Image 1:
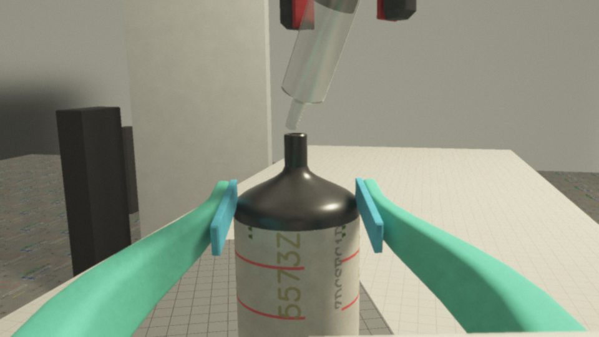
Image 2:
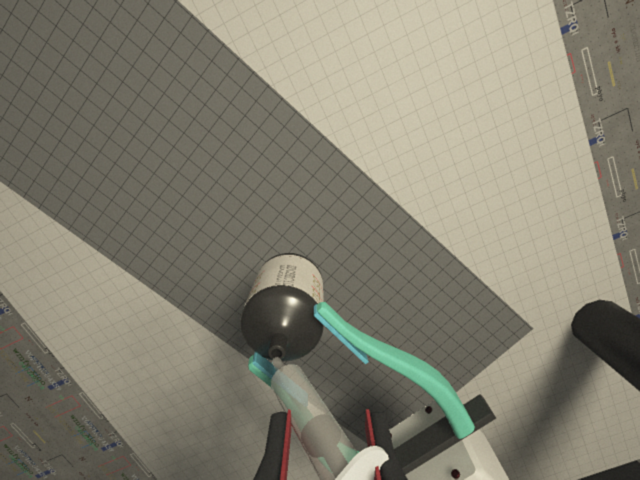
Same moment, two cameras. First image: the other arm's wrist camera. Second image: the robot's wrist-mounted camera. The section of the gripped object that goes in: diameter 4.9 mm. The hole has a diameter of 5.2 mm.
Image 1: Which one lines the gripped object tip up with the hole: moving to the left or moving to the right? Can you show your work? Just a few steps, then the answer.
Tip at (290, 127), hole at (295, 133)
Gap along the axis ≈ 2.4 mm
Pushed straight in, it lands at (290, 134)
Its miss has a component of 4.7 px to the left
Scale that way ≈ 2.93 px/mm
Offset = 4.7 / 2.93 = 1.6 mm
Answer: right
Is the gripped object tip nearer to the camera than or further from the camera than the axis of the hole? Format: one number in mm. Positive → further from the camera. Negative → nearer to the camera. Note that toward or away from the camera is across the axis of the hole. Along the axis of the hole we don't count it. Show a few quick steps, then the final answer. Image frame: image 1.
Image 1: tip at (290, 127), hole at (295, 133)
Image 2: tip at (276, 360), hole at (276, 353)
Let g be the gap along the axis, d the offset away from image 1's camera, and s the offset to the right in image 1
s ≈ -1.6 mm
In image 1 it looks 2.2 mm out along the axis: 0.99 g + 0.11 d = 2.2
In image 2 it looks 0.3 mm across the axis (right is positive): -0.79 d + 0.61 s = 0.3
Solving: g = 2.4 mm, d = -1.6 mm
Answer: -1.6
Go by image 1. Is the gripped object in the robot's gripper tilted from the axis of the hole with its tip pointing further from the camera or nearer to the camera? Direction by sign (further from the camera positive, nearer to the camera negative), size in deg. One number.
21
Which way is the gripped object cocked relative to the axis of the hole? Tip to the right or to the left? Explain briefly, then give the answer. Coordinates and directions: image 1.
Tip at (290, 127)
30 mm back along its center line: (319, 43)
If it were straight, that would be at (289, 35)
The difference has a component of 29.4 px to the right
At about 3.15 px/mm, that's 29.4 / 3.15 = 9.3 mm
Its tail end leans asin(9.3 / 30) = 18° that way, so its tip points to the left
Answer: left
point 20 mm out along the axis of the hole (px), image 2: (271, 382)
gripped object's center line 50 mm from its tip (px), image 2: (327, 446)
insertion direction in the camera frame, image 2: [0.00, -0.31, 0.95]
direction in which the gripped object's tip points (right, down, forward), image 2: [-0.46, -0.32, 0.83]
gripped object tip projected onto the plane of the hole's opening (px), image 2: (276, 357)
